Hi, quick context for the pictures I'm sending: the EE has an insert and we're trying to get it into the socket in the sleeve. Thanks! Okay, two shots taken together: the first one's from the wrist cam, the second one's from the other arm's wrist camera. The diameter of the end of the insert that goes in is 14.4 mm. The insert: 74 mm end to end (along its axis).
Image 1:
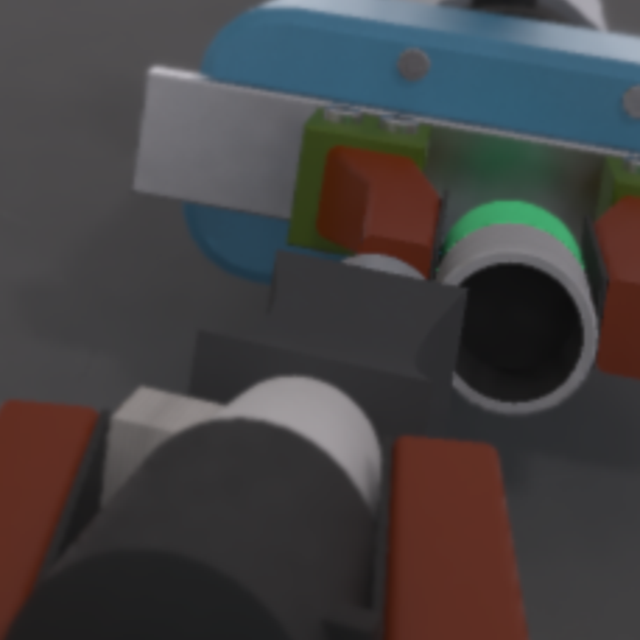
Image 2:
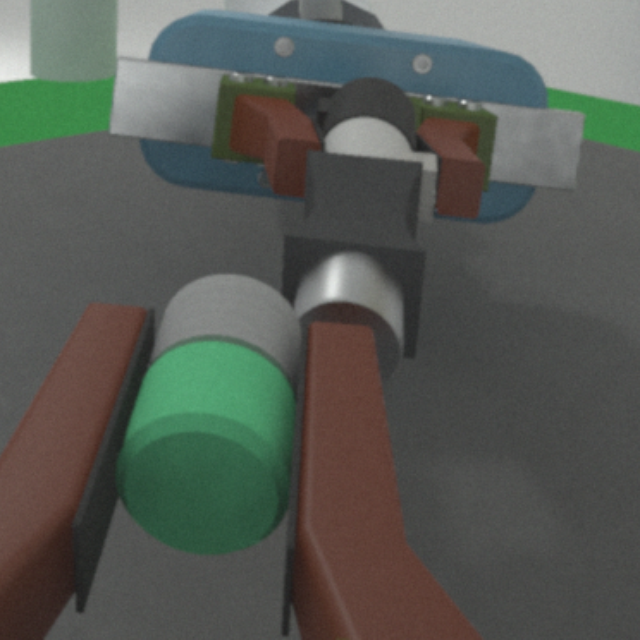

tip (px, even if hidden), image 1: [375, 321]
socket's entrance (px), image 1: [512, 332]
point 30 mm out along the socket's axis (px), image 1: [515, 443]
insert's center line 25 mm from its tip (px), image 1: [330, 403]
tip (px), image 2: [344, 348]
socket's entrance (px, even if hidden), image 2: [231, 333]
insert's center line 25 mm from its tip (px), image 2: [356, 243]
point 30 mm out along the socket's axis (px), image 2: [255, 212]
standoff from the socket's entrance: 1 mm
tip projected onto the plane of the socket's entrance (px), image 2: [344, 352]
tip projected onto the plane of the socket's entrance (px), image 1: [376, 319]

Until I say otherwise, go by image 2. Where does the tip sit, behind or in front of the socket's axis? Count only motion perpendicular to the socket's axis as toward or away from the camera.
behind

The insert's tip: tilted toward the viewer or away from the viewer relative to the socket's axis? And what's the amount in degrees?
toward, 0.1°

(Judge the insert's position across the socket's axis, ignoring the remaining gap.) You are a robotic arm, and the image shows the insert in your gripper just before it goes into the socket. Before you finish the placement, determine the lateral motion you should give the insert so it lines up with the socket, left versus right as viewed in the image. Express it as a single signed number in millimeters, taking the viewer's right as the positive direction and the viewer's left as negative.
-14 mm

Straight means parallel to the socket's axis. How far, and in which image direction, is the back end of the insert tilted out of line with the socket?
4.2° to the right

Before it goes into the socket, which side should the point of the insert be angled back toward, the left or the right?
It should be angled back toward the right.

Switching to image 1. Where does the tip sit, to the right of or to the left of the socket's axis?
left
